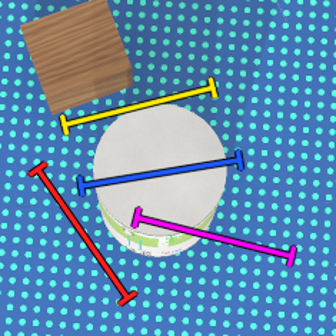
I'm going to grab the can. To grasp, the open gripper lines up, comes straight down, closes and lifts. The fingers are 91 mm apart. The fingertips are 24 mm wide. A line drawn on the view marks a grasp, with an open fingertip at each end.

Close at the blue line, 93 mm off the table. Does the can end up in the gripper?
Yes.
